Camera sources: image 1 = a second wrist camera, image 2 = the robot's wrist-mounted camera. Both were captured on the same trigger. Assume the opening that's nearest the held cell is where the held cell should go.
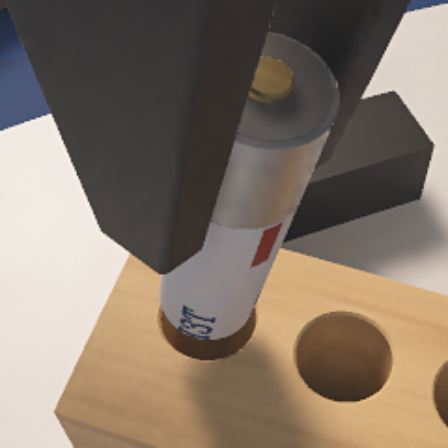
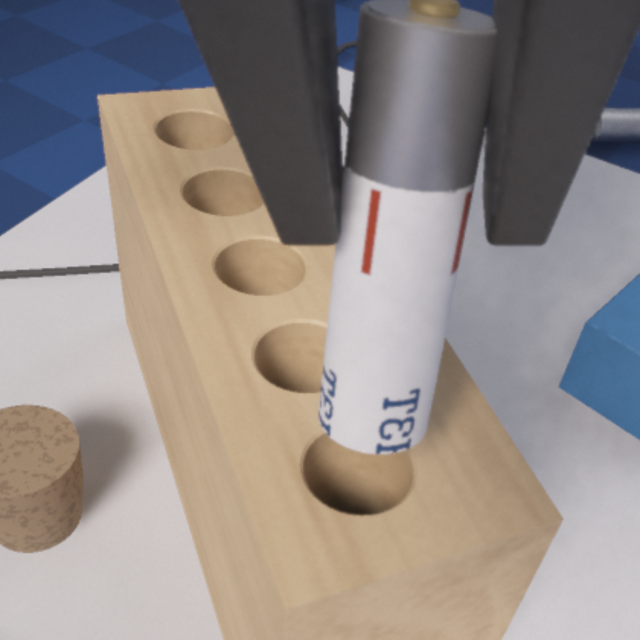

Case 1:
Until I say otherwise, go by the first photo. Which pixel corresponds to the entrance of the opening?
(208, 316)

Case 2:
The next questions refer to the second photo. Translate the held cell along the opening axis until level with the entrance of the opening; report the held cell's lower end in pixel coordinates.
(365, 460)

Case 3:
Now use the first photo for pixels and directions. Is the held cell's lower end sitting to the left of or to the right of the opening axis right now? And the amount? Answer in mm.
0.1 mm right

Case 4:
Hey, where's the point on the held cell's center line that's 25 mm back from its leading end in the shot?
(229, 213)

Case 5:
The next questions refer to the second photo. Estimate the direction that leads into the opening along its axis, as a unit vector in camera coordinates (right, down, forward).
[-0.14, 0.70, 0.70]

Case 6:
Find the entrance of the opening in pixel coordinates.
(359, 466)

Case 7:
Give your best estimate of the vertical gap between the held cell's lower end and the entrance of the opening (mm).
8.5

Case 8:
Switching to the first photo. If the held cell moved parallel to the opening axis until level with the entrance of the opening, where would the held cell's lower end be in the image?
(209, 323)

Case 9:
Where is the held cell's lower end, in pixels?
(207, 295)

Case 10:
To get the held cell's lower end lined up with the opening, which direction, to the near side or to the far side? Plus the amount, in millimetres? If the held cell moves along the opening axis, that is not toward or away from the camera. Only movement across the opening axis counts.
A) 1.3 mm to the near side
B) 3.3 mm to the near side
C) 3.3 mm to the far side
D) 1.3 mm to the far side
D

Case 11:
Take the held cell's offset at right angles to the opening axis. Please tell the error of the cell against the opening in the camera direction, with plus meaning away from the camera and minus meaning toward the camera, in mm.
-1.3 mm

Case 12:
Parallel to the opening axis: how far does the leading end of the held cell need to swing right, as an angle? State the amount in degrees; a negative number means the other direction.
8

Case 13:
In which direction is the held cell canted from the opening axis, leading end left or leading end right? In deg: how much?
8° left

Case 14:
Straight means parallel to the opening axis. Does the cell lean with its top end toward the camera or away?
toward

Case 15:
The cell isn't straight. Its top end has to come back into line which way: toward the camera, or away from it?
away

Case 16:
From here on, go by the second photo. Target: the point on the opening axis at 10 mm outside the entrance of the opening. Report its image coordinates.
(367, 418)

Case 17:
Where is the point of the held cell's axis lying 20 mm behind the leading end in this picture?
(392, 285)

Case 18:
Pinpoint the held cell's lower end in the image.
(372, 421)

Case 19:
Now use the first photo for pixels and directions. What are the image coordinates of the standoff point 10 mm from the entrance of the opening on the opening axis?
(205, 282)
